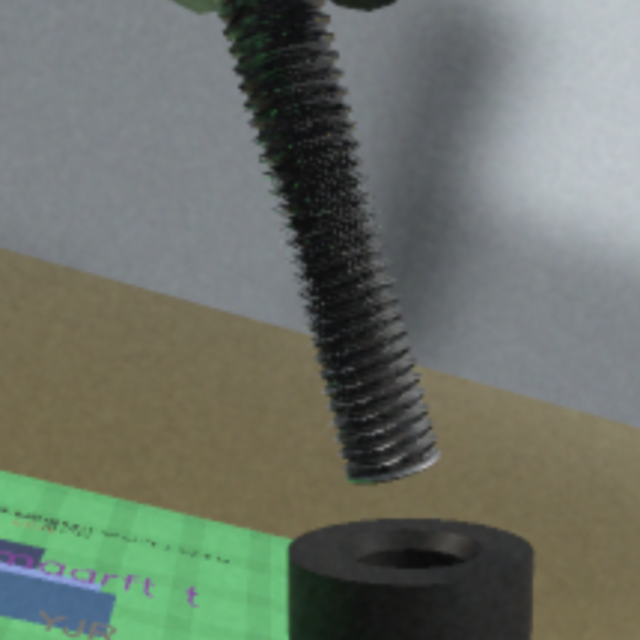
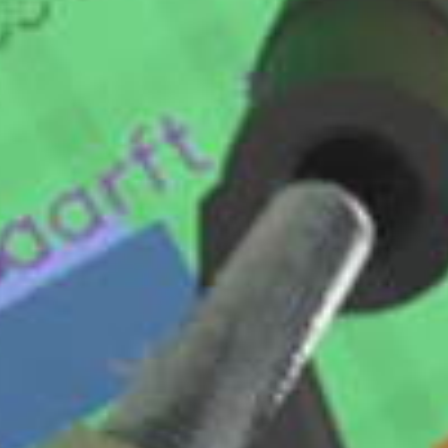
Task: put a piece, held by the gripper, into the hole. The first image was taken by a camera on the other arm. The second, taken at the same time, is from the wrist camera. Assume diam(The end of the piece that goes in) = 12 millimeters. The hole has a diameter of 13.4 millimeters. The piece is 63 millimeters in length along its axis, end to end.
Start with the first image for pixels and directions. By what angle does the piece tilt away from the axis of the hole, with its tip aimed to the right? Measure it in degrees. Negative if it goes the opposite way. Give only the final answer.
14

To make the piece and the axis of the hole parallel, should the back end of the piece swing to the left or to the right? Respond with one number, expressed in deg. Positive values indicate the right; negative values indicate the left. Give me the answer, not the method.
14

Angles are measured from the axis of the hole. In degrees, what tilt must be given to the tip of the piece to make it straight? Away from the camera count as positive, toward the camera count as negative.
-2°

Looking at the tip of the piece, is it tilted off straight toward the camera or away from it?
Away

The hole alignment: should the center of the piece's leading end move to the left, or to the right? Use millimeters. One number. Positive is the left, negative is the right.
-2.0
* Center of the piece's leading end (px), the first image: (393, 469)
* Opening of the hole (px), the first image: (410, 547)
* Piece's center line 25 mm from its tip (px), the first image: (339, 262)
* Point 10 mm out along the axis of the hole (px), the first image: (410, 465)
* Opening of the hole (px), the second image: (346, 198)
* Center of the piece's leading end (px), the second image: (321, 228)
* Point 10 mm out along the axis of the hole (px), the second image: (339, 230)
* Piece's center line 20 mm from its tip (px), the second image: (258, 318)
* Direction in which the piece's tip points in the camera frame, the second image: [0.42, -0.42, 0.80]
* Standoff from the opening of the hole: 9.5 mm
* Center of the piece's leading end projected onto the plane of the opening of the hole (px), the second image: (328, 198)
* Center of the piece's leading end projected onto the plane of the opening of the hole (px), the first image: (393, 546)

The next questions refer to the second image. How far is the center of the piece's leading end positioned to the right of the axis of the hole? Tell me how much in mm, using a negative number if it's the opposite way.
-2.0

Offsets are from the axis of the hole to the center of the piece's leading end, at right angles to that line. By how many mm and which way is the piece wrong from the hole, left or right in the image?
2.0 mm left
